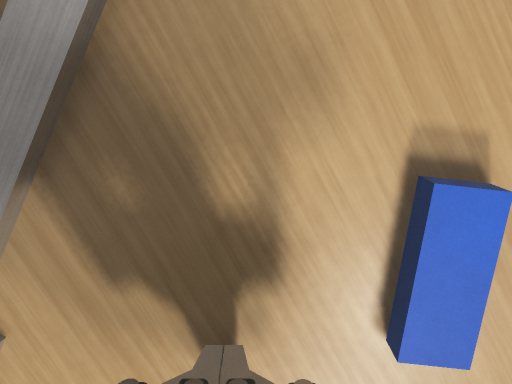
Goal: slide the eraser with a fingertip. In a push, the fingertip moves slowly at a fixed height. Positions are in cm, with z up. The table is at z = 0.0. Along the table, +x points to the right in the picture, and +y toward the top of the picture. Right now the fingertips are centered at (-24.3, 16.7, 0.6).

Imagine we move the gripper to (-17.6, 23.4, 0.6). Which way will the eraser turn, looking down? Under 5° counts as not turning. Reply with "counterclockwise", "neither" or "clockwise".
clockwise
